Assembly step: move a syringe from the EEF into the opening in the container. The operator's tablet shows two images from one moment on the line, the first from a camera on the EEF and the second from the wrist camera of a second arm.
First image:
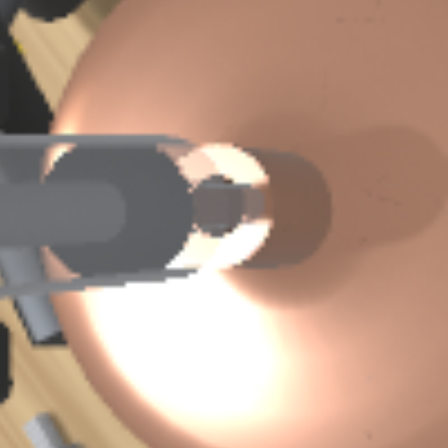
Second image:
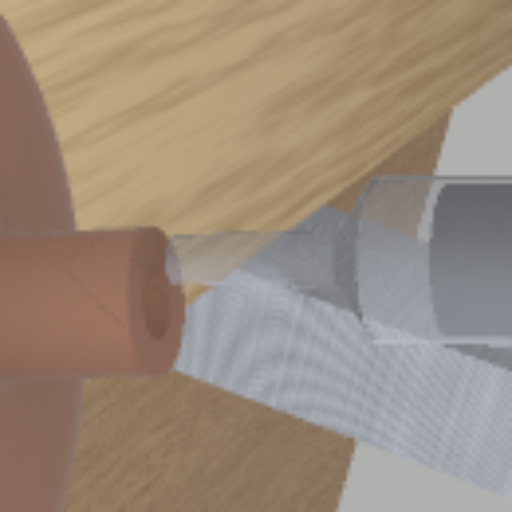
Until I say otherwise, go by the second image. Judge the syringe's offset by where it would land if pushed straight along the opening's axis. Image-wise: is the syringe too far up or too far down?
Too far up

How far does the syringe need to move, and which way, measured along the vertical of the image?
3 mm toward the bottom

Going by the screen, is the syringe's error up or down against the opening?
The error is up on the screen.

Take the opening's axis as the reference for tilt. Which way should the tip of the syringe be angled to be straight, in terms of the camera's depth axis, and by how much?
Away from the camera, 2°

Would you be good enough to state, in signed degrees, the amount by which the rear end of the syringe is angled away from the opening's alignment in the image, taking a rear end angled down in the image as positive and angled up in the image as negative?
+3°

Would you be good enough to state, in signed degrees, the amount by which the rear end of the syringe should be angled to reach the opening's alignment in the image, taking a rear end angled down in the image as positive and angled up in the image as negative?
-3°

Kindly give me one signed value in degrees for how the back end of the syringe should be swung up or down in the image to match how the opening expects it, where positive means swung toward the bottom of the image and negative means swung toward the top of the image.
-3°

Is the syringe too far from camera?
Yes

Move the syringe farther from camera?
No
